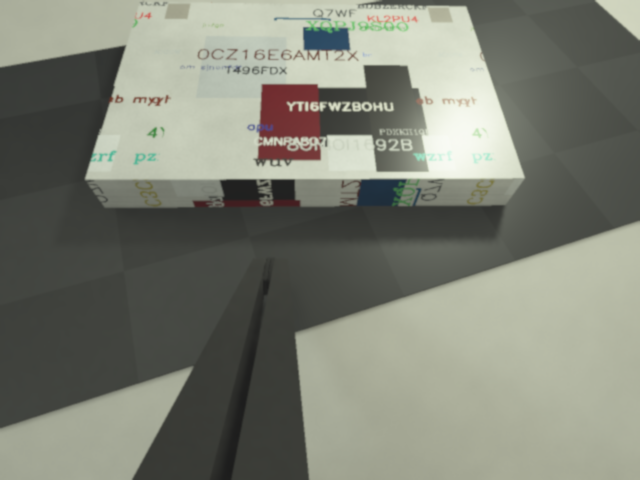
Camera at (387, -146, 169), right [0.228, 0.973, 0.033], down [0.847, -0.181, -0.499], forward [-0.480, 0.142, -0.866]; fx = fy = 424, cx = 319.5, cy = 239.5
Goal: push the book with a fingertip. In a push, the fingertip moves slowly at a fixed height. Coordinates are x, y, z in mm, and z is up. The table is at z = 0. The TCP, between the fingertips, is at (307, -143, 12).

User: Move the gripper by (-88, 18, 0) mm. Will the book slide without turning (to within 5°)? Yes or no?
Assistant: No

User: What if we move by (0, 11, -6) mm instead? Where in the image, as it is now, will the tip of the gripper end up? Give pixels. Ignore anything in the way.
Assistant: (296, 266)
